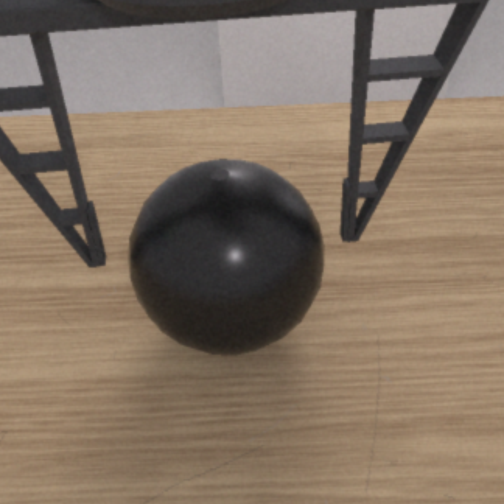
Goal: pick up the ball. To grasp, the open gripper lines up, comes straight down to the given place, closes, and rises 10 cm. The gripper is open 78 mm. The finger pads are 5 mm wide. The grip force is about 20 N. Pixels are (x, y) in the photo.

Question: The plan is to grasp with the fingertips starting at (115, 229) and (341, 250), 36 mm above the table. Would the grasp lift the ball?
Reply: Yes
